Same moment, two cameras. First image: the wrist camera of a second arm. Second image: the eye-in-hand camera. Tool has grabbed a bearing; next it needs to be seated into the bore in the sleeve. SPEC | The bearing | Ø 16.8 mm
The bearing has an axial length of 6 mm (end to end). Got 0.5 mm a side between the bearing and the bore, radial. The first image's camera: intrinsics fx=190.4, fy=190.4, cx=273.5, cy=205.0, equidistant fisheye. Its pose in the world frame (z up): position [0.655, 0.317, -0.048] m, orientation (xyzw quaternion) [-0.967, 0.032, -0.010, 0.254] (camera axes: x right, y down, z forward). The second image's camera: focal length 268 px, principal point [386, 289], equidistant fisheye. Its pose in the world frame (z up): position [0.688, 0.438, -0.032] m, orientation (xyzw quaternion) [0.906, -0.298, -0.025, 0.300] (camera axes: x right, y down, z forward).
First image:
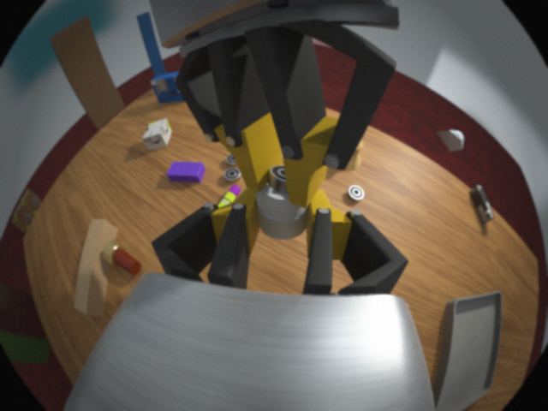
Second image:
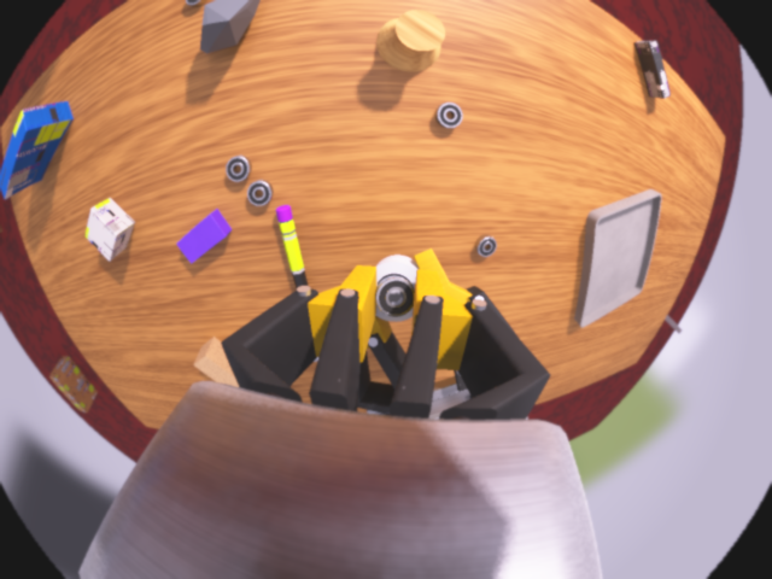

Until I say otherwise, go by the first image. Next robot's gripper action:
Tilt the bearing's rear end 13° to the left, pivoting on its leading end. Then slide it straight in.
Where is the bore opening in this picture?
[283, 189]
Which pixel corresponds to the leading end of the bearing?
[283, 183]
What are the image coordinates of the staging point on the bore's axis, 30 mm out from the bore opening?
[283, 132]
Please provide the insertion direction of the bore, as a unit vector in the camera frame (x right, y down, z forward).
[0.02, 0.80, 0.60]
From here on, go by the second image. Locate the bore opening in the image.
[394, 292]
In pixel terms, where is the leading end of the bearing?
[394, 295]
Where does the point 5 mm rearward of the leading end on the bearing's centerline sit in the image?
[395, 297]
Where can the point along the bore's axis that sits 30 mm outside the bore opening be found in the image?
[388, 315]
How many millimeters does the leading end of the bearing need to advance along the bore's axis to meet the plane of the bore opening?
3.8 mm
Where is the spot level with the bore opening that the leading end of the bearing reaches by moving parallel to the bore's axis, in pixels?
[394, 292]
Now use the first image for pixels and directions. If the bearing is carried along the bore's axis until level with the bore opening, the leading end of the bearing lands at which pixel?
[283, 189]
